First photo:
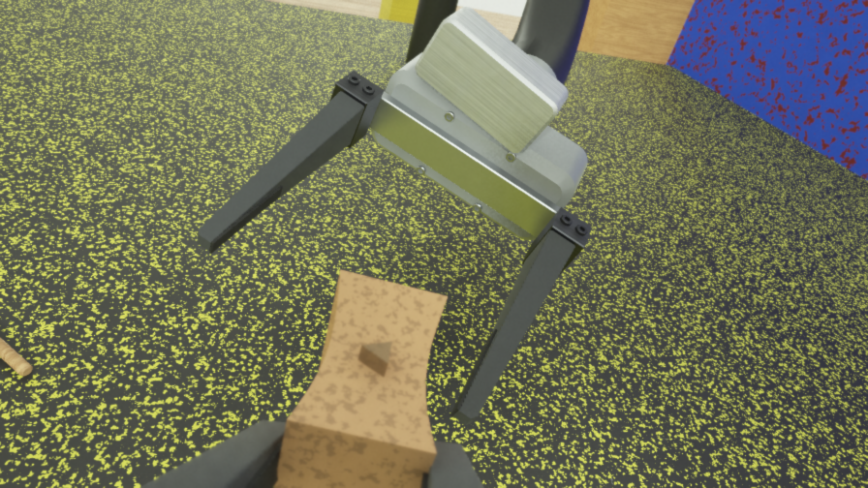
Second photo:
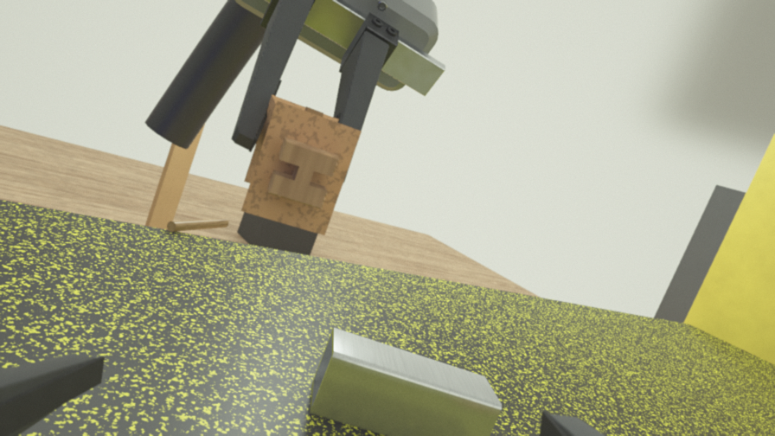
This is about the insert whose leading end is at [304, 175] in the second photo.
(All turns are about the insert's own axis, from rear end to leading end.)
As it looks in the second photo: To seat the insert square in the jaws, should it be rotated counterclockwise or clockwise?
clockwise
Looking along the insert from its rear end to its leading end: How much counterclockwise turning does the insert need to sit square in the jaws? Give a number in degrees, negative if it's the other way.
9
